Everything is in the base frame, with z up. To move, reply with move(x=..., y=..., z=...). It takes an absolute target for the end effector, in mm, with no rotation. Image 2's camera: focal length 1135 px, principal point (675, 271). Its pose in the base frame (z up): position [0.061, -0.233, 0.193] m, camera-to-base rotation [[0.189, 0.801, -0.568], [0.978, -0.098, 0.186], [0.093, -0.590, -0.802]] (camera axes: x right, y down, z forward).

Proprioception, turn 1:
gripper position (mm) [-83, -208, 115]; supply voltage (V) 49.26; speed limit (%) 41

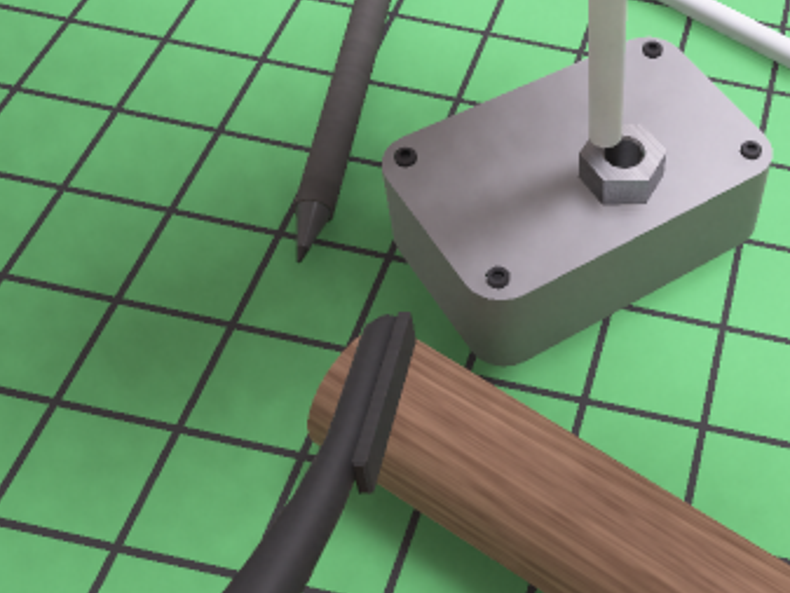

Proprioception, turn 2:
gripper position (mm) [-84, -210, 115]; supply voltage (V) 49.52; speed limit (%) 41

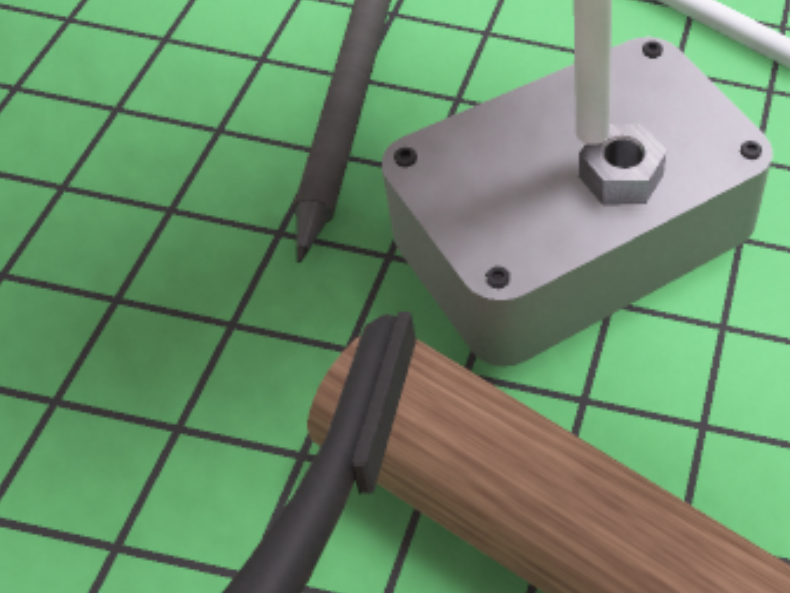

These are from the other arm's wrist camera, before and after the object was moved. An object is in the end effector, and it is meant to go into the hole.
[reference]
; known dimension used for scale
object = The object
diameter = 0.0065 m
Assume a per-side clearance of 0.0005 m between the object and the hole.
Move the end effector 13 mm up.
move(x=-84, y=-210, z=128)

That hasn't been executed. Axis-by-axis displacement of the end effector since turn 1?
[-1, -2, 0]
